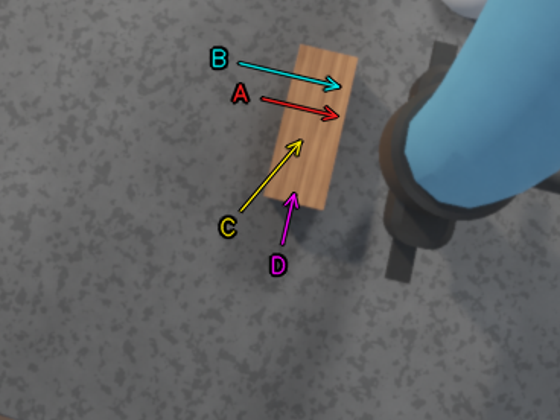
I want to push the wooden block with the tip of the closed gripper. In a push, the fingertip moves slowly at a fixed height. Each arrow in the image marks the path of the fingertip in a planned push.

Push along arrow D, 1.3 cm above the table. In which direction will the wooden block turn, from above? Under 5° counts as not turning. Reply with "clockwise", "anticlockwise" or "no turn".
no turn
